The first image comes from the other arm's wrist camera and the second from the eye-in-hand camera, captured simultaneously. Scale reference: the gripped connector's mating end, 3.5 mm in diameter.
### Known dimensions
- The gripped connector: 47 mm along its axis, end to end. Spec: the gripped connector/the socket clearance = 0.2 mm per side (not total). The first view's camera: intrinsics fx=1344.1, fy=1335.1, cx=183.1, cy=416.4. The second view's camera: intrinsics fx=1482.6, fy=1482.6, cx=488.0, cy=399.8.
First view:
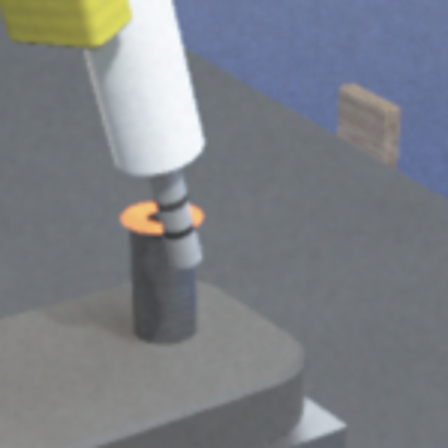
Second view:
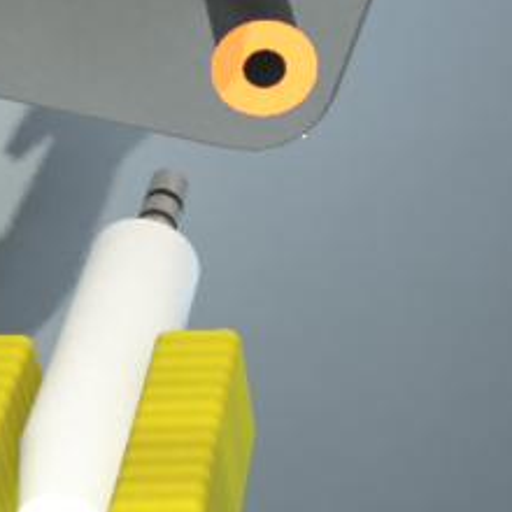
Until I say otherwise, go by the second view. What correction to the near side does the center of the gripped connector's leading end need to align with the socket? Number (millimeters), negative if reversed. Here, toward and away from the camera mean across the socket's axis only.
+9.8
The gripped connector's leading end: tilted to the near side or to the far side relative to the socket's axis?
Far side
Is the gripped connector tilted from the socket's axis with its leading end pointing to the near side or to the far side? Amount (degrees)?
Far side, 5°
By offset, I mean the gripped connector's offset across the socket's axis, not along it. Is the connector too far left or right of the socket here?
left
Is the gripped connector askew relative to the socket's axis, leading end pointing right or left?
Right
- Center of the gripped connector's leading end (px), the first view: [186, 262]
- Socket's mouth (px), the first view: [161, 217]
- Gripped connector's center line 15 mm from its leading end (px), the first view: [156, 142]
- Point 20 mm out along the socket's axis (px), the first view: [157, 49]
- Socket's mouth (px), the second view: [264, 68]
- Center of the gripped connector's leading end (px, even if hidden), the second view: [170, 182]
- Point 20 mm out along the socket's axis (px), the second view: [297, 192]
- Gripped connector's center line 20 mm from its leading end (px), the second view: [132, 304]
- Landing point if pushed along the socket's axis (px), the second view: [170, 179]
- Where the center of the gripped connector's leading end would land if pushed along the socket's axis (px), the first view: [186, 266]
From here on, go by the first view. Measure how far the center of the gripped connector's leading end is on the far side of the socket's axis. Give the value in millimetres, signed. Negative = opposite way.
-14.0
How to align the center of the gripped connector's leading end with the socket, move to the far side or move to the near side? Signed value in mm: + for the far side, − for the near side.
+14.0
